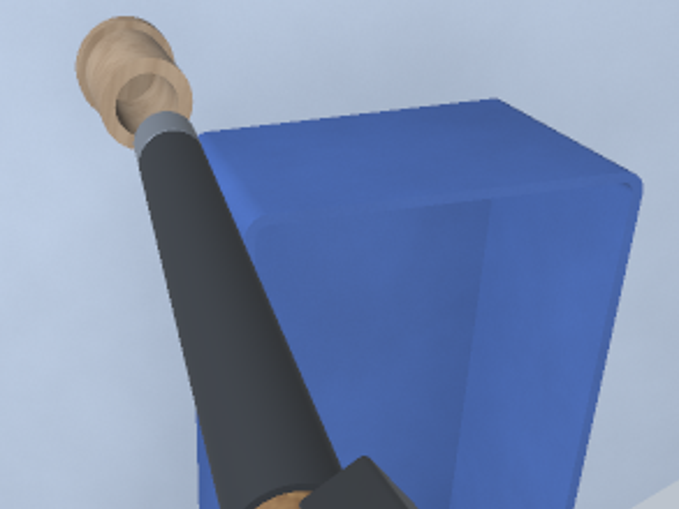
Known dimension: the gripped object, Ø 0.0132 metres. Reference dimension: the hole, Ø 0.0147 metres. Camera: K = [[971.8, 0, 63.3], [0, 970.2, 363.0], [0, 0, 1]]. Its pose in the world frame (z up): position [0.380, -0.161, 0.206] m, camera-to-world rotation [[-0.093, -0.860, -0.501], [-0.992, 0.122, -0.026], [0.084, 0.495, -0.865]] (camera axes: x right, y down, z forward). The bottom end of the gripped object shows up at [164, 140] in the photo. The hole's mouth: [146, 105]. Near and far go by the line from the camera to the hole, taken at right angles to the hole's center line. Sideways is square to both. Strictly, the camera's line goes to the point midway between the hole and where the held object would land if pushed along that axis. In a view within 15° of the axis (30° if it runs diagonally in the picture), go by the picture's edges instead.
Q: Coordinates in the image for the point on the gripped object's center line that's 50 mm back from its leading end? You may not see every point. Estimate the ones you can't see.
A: [195, 232]

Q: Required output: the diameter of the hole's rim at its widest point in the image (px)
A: 65 px

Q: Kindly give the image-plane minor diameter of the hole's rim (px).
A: 61 px

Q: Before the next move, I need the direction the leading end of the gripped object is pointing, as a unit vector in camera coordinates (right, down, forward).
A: [-0.01, -0.50, 0.86]

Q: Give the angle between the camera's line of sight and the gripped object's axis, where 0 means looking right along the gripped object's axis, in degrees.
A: 18°

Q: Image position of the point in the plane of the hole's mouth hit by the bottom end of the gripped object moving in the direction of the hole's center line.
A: [146, 110]

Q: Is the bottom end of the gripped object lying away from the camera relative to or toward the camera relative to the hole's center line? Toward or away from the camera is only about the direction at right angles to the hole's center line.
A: Away

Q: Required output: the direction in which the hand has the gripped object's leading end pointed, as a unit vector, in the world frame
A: [0.00, -0.07, -1.00]

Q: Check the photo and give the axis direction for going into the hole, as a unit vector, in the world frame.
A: [0.00, 0.00, -1.00]

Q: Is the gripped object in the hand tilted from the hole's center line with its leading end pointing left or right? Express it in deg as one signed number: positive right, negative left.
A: +4

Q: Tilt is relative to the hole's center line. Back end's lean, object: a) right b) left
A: b

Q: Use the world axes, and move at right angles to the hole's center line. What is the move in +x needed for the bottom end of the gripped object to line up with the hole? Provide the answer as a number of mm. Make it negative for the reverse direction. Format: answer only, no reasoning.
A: +1.1

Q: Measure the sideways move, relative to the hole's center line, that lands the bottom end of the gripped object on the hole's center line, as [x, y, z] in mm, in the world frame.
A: [1.1, -0.1, 0.0]
